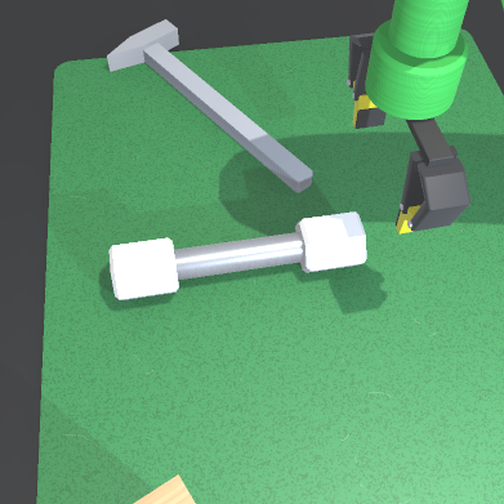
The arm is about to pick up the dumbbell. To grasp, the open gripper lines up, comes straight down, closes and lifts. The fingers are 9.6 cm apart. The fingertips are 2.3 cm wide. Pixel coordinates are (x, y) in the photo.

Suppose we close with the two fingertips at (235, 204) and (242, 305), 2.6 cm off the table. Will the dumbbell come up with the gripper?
No.
